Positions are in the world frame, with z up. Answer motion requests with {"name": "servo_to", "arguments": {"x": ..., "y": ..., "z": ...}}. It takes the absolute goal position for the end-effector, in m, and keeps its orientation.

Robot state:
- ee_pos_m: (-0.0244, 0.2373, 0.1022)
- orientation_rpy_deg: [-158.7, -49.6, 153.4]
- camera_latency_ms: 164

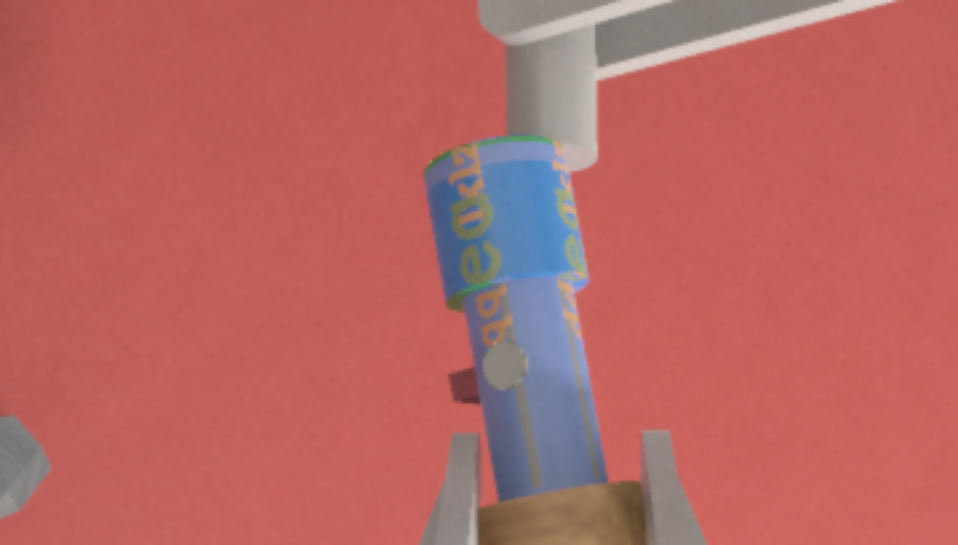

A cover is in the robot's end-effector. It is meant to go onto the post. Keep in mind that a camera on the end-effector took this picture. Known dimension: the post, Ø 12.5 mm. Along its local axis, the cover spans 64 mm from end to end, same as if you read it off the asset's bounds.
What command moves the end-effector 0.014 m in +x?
{"name": "servo_to", "arguments": {"x": -0.0104, "y": 0.2373, "z": 0.1022}}
